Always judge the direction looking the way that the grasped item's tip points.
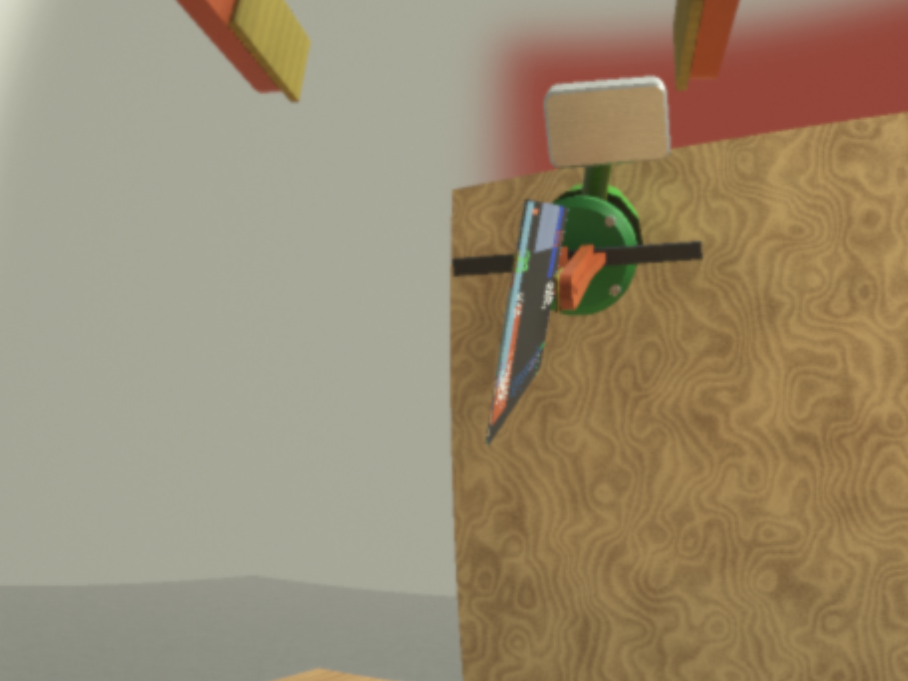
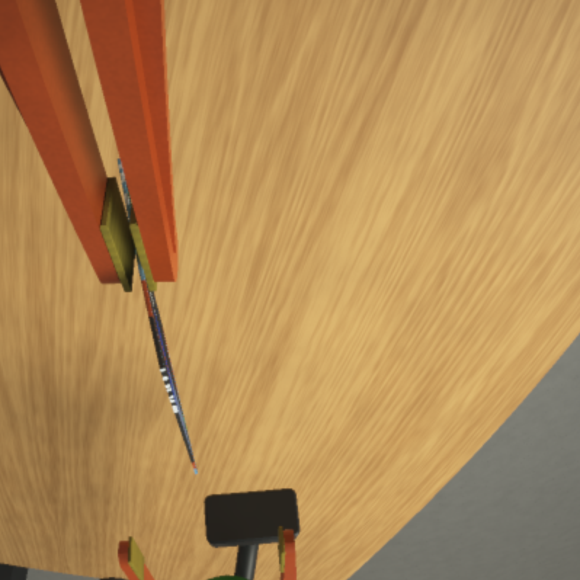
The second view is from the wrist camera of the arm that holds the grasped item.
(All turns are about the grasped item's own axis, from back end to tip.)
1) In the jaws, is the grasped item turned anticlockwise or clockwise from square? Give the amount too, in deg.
14° anticlockwise
